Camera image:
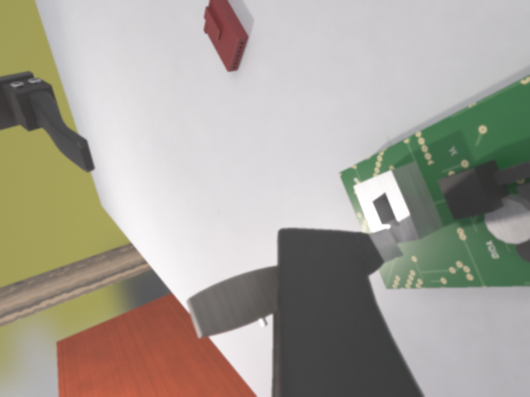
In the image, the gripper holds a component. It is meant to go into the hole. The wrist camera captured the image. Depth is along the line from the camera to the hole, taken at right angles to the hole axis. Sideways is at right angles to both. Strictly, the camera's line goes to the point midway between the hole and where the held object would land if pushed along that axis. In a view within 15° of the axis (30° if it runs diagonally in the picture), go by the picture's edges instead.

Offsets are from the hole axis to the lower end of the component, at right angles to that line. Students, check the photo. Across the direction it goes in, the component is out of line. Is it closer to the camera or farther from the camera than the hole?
Farther

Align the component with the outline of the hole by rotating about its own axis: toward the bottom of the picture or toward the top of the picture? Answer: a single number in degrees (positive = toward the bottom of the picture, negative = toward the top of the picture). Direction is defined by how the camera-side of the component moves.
15.6

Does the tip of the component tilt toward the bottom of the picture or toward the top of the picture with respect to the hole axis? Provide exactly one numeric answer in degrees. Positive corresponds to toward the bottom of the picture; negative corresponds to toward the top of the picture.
4.4

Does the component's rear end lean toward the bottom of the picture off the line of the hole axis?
No

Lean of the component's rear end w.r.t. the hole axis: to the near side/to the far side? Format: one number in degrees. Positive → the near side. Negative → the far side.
6.7

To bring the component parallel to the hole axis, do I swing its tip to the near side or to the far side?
Near side
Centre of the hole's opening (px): (384, 210)
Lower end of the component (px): (389, 244)
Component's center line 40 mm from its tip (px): (225, 306)
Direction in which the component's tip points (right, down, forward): [0.83, -0.18, 0.52]

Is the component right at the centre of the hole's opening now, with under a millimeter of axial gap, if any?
Yes
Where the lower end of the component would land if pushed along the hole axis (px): (390, 243)
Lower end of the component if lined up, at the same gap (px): (382, 211)
